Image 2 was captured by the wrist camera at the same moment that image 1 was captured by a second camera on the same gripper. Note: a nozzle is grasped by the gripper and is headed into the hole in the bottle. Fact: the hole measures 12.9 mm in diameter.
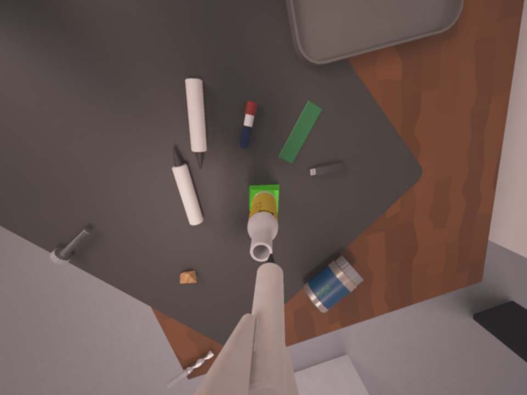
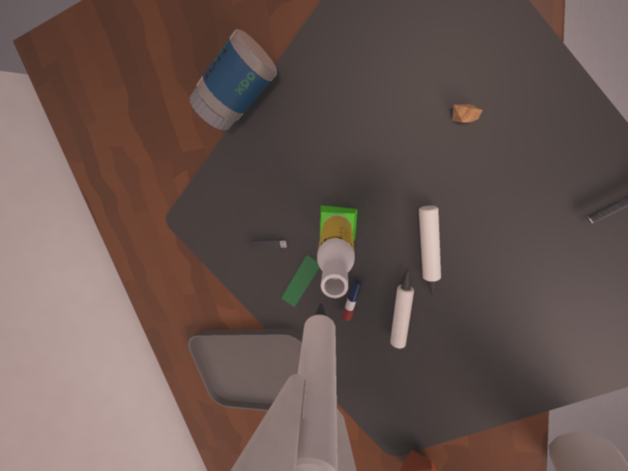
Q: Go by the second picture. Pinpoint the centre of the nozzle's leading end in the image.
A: [321, 304]
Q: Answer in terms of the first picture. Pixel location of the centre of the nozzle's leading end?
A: [271, 254]
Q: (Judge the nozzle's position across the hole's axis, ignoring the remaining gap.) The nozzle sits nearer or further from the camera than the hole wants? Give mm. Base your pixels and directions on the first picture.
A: Nearer, 6 mm.
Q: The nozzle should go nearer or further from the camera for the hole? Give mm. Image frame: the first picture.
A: Further, 6 mm.
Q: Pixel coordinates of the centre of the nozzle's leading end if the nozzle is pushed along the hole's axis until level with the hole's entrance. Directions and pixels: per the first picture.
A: [271, 245]
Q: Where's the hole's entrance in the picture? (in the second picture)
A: [334, 286]
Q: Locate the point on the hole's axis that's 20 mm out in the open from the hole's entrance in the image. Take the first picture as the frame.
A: [260, 268]
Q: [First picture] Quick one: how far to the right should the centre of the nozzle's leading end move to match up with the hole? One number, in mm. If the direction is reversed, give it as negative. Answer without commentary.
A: -7
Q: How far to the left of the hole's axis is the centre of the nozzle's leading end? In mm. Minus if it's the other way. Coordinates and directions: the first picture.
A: -7
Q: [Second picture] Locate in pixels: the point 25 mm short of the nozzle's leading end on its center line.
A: [319, 332]
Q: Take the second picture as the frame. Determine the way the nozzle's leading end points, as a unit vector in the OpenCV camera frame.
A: [0.06, -0.35, 0.94]
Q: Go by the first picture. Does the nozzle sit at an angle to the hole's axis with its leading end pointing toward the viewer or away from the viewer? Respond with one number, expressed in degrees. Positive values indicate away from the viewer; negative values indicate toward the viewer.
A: -1.0
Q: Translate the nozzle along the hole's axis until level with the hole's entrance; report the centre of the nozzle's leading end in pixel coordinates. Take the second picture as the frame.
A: [322, 293]
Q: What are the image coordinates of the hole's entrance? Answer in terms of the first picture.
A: [261, 252]
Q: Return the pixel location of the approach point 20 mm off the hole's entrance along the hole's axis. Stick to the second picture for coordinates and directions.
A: [333, 305]
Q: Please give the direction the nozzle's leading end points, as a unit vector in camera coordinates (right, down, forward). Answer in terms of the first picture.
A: [0.06, -0.35, 0.94]
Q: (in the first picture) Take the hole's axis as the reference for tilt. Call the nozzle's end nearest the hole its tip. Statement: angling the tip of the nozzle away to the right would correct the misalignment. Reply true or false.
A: false
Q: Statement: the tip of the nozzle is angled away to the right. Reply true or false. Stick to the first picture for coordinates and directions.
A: true
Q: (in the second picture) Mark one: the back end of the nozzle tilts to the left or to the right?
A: right
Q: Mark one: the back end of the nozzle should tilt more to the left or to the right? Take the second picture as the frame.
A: left
